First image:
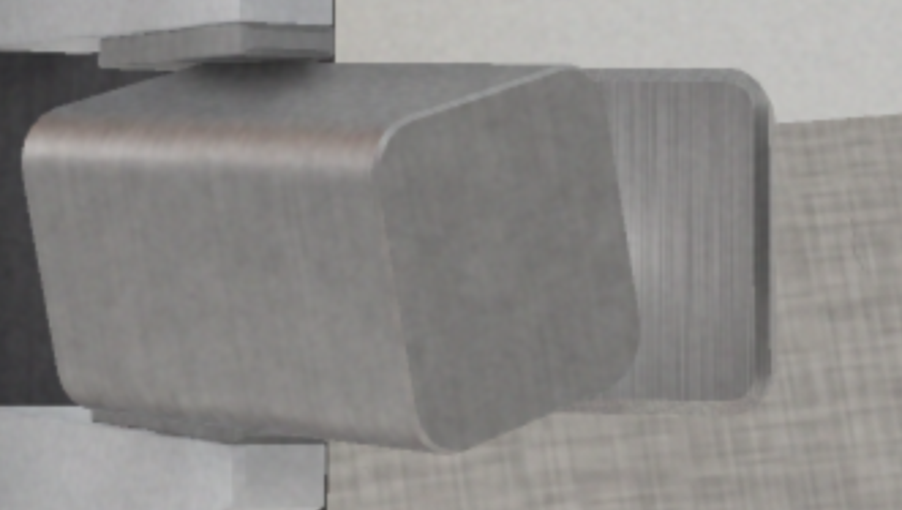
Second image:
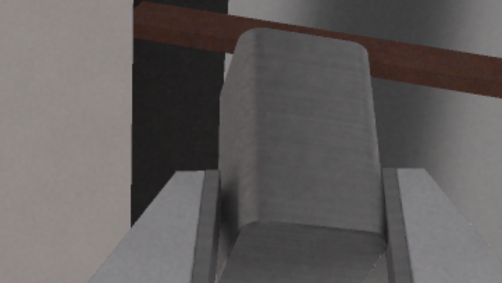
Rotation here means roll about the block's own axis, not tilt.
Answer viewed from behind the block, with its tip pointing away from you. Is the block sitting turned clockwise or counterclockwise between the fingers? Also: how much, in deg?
16 degrees clockwise

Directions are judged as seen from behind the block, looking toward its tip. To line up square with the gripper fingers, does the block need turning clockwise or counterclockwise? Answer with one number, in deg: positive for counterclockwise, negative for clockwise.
16
